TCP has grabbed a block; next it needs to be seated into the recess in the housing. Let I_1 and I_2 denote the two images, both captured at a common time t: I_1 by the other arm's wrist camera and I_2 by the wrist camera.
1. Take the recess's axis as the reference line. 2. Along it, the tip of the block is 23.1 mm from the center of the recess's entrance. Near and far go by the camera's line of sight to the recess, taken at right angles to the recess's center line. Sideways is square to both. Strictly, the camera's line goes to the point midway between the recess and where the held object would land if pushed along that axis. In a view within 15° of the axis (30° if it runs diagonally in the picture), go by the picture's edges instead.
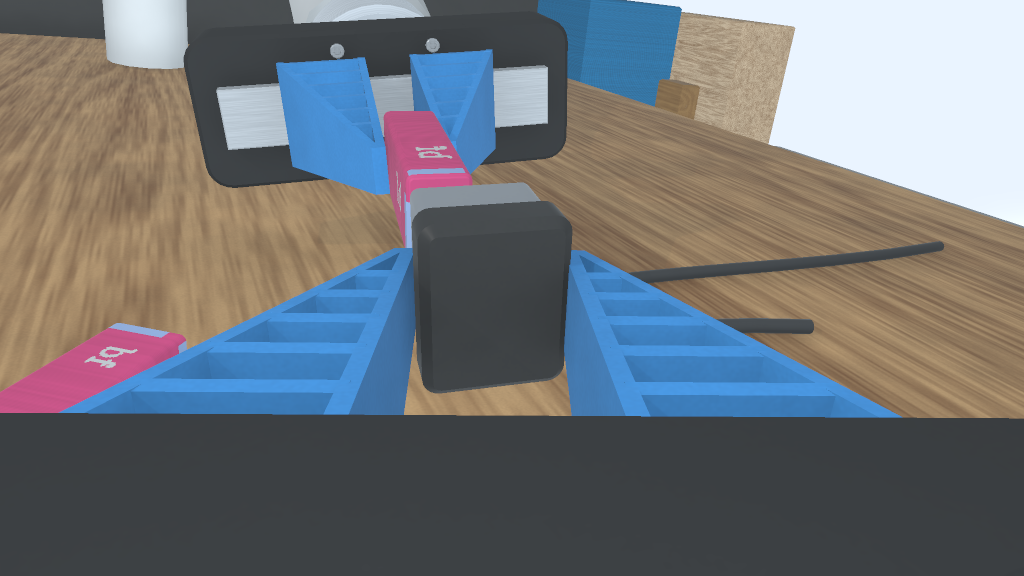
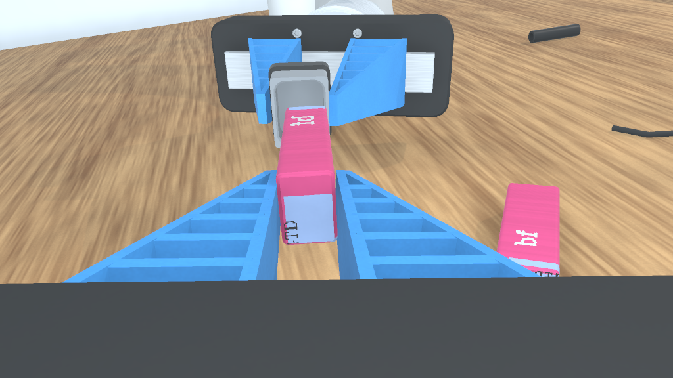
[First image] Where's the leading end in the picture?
(439, 220)

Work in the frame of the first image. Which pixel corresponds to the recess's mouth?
(471, 256)

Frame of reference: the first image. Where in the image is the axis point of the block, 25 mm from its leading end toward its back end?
(425, 184)

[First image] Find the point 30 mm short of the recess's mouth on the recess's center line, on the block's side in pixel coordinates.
(446, 205)

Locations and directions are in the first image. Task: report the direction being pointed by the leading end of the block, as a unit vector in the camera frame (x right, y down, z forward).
[0.23, 0.44, -0.87]

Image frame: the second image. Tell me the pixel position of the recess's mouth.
(300, 113)

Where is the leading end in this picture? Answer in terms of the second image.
(307, 133)

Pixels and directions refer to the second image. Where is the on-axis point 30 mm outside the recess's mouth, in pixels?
(300, 138)

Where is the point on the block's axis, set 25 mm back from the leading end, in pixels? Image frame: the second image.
(307, 158)

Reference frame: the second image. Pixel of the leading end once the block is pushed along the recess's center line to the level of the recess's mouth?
(307, 114)

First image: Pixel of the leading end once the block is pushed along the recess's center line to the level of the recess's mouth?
(458, 261)

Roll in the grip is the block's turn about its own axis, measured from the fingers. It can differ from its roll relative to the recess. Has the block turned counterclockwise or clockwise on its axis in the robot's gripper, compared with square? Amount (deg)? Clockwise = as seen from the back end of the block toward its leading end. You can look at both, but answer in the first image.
4 deg counterclockwise

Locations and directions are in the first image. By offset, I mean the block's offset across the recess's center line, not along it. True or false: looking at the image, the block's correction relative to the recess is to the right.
True

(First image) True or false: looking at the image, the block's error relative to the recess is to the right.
False
